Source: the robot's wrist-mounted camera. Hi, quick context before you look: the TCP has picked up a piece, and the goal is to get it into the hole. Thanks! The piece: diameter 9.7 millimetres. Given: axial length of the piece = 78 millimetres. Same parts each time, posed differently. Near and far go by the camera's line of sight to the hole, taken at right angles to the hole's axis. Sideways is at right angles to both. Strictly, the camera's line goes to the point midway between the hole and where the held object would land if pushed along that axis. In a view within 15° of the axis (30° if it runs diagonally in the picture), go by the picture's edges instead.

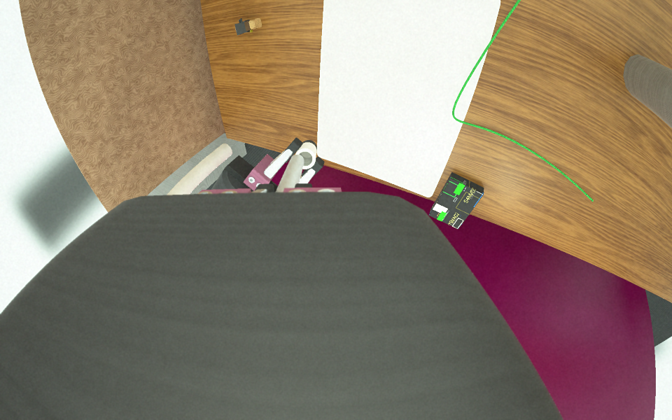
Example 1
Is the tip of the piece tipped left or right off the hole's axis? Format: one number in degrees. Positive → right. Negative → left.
-1
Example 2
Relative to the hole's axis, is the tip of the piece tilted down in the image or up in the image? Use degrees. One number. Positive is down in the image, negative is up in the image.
-2
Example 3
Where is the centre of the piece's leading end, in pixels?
(297, 161)
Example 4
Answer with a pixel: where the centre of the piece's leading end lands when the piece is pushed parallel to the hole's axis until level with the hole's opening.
(298, 157)
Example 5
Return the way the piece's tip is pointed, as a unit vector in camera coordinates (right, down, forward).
[-0.06, -0.43, 0.90]
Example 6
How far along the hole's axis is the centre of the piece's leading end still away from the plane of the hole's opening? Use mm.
Hard to tell when looking along the axis: probably 0 to 19 mm. A look from the side would help.

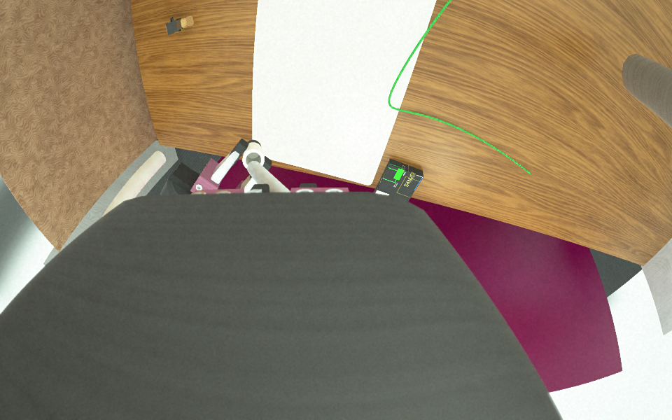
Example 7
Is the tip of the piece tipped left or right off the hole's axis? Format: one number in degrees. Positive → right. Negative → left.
-10
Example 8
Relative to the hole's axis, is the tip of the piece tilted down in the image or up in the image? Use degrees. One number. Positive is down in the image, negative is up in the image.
1
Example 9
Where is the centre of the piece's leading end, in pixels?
(253, 167)
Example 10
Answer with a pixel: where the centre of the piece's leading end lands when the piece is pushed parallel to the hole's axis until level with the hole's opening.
(253, 165)
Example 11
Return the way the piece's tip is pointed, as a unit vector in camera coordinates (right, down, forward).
[-0.47, -0.35, 0.81]
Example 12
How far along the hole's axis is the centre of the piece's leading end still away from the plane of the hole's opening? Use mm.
Hard to tell when looking along the axis: probably 0 to 15 mm. A look from the side would help.

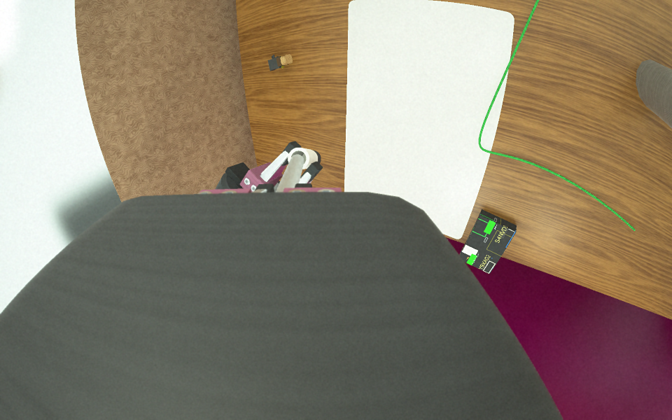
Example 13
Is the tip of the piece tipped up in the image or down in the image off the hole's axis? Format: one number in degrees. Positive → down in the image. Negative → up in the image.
-14
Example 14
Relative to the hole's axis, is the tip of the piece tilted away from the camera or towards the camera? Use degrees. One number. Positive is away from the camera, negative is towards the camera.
11
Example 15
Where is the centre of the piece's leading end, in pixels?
(297, 161)
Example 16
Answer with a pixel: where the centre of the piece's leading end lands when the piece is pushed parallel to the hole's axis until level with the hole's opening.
(298, 161)
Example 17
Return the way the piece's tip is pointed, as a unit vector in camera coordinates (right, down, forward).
[-0.06, -0.43, 0.90]
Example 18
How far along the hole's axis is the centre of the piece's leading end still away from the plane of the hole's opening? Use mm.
Hard to tell from this far: probably 0 to 11 mm. A closer look would settle it.

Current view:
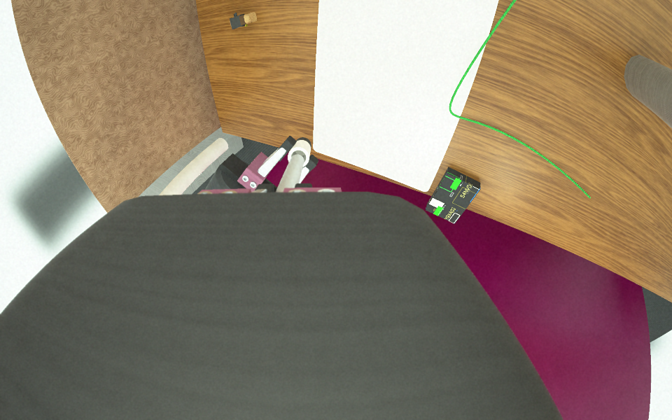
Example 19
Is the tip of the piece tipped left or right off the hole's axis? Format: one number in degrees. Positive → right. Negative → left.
0
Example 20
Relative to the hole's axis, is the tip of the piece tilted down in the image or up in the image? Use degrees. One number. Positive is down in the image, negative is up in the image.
0
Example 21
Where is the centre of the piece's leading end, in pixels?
(297, 161)
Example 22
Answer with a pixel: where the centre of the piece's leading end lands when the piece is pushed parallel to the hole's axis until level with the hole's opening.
(298, 157)
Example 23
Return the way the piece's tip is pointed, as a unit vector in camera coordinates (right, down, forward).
[-0.06, -0.43, 0.90]
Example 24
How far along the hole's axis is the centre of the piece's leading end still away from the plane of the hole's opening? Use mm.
Hard to tell when looking along the axis: probably 0 to 18 mm. A look from the side would help.

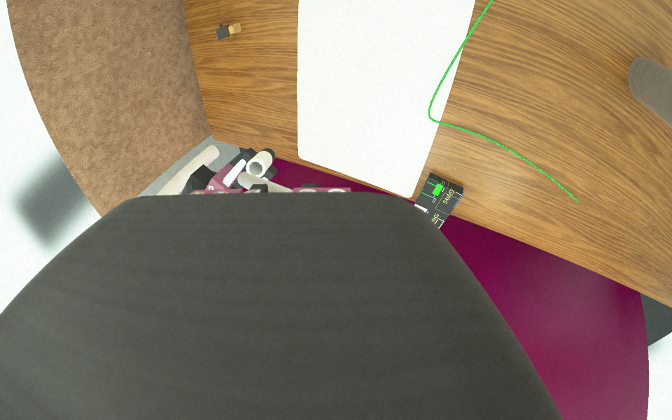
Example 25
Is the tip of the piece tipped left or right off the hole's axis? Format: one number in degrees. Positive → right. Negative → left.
-31
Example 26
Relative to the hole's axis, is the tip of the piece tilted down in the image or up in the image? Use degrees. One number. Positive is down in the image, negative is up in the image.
6
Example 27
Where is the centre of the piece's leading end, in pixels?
(244, 178)
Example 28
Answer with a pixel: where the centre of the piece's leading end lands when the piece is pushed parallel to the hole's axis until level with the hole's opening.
(253, 168)
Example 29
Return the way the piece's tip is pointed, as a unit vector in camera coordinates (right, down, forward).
[-0.57, -0.23, 0.79]
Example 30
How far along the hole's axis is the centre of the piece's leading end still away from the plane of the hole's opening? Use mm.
26.6 mm

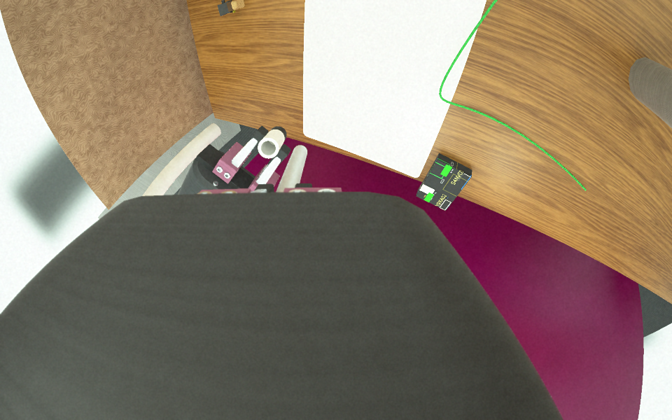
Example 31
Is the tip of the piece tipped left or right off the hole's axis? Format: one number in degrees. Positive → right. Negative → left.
1
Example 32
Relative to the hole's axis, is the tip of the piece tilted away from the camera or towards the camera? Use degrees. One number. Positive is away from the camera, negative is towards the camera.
-3
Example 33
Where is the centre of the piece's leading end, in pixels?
(300, 151)
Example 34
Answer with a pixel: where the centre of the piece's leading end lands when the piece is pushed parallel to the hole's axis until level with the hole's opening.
(301, 147)
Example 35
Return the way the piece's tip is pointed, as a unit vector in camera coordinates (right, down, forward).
[-0.02, -0.52, 0.86]
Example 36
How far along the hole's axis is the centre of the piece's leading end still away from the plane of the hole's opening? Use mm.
10.5 mm

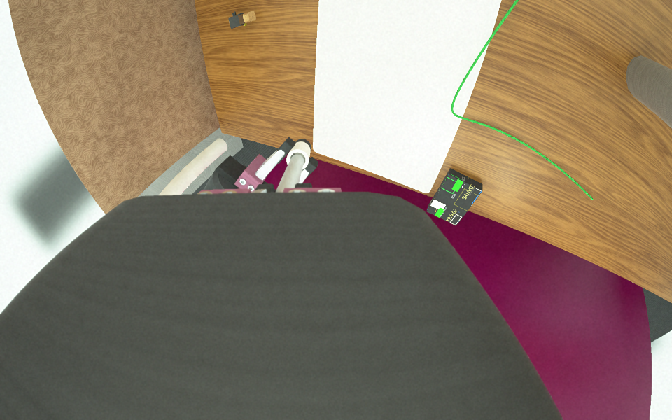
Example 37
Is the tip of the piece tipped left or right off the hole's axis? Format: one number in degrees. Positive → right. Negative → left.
0
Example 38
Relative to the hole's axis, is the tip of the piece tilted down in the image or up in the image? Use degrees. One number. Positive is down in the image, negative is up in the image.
0
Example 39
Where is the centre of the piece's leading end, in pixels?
(297, 161)
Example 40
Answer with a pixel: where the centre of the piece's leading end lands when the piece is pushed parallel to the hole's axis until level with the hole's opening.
(297, 160)
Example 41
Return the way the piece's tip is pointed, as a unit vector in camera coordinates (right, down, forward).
[-0.05, -0.43, 0.90]
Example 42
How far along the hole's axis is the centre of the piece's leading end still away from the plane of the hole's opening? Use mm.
Hard to tell when looking along the axis: probably 0 to 10 mm. A look from the side would help.

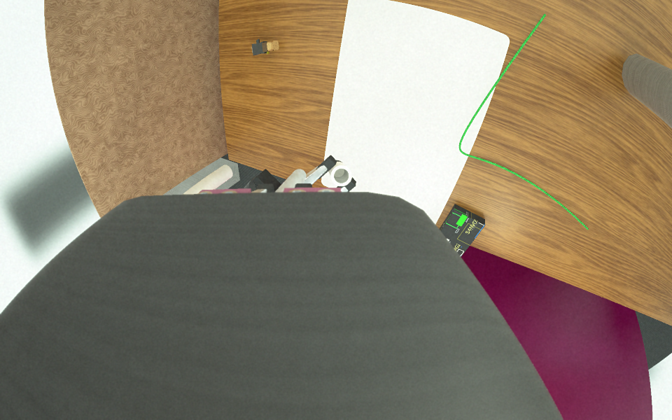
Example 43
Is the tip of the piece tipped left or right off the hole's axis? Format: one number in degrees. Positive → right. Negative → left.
2
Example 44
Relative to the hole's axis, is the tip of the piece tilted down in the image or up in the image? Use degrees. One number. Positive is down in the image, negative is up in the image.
0
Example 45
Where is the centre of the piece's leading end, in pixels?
(299, 175)
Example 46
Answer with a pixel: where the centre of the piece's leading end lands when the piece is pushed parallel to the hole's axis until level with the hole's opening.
(300, 174)
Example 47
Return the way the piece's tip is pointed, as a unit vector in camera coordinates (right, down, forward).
[-0.04, -0.27, 0.96]
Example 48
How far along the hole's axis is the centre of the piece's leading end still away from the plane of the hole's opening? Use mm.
Hard to tell when looking along the axis: probably 0 to 16 mm. A look from the side would help.
